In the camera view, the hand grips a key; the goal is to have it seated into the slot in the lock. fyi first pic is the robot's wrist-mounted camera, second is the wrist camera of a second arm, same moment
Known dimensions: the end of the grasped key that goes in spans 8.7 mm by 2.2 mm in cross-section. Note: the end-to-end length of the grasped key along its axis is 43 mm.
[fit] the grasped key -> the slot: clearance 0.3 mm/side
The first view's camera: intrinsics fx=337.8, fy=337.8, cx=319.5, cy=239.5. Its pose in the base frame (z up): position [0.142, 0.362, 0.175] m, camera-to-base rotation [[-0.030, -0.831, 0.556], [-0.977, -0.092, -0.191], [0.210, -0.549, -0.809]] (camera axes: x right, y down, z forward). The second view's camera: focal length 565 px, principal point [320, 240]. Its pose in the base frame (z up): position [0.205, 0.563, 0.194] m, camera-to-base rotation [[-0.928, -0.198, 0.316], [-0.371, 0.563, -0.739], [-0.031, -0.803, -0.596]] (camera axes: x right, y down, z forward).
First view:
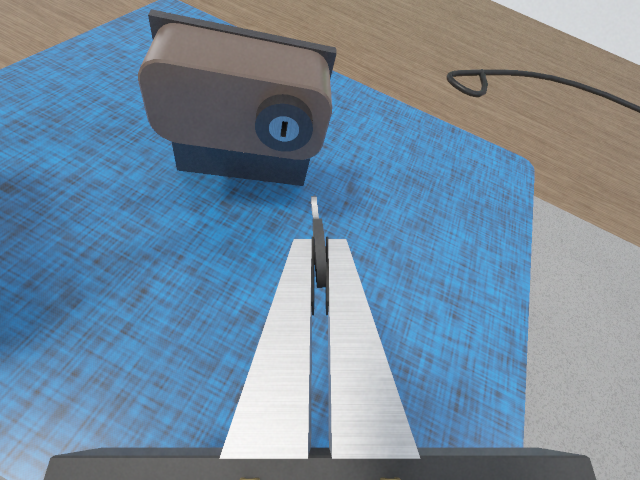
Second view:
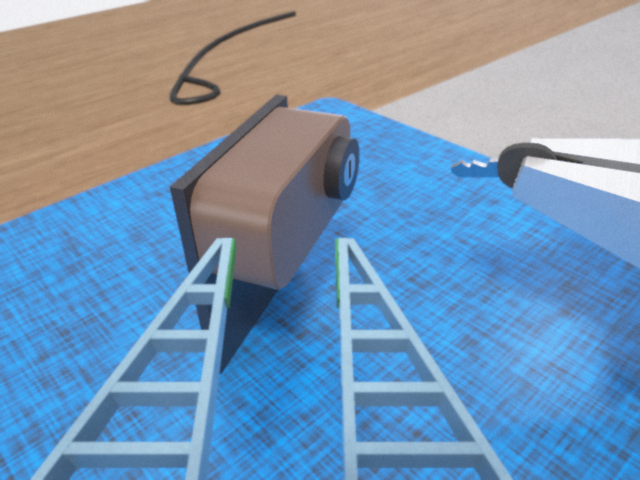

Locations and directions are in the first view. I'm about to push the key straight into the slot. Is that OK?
Not yet. Tilt the key's back end 2° to the left and 11° further from the camera, pivoting on its tip. Turn it 12° clockwise, as seen from its back end. Move the key 14 mm to the left and 1 mm nearer to the camera. Then guide it straight in.
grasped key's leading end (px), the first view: [313, 198]
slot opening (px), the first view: [284, 129]
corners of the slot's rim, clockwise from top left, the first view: [282, 120], [288, 121], [285, 137], [280, 136]
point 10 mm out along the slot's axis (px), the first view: [283, 143]
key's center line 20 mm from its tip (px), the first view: [316, 230]
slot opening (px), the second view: [349, 169]
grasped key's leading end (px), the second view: [451, 168]
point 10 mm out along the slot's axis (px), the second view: [371, 173]
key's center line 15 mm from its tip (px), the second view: [486, 168]
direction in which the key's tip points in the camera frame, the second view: [-0.91, -0.03, 0.42]
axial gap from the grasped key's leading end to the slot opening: 43 mm
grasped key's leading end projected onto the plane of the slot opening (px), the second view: [359, 154]
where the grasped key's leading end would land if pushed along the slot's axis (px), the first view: [311, 131]

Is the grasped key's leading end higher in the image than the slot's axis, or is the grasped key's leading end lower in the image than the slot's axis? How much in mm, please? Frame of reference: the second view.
8 mm higher

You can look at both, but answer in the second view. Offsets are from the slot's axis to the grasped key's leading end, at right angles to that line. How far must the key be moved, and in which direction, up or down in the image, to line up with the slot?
8 mm down
